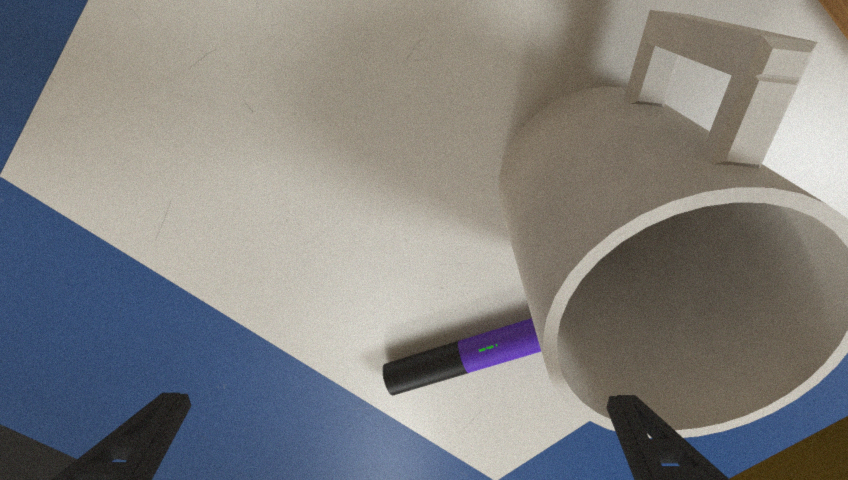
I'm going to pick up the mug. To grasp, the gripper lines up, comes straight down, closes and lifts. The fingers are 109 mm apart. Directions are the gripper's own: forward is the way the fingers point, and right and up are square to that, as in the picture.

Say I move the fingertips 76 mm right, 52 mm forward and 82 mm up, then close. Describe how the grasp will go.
It's held firmly, and lifts cleanly.
